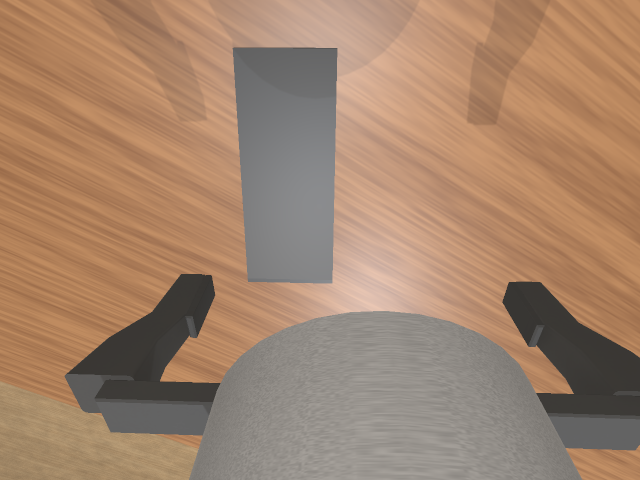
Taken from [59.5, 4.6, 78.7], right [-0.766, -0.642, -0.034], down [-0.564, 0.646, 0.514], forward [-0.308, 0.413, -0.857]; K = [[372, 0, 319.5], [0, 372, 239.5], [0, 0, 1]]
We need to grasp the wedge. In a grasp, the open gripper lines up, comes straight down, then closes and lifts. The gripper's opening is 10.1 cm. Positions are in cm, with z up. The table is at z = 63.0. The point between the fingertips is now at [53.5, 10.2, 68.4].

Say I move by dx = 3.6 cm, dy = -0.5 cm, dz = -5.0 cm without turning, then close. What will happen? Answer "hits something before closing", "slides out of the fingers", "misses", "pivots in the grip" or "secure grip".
secure grip

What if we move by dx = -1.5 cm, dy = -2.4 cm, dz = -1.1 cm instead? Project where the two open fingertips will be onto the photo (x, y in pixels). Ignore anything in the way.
[293, 248] and [576, 254]

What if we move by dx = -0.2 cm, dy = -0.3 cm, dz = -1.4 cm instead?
[233, 261] and [501, 267]
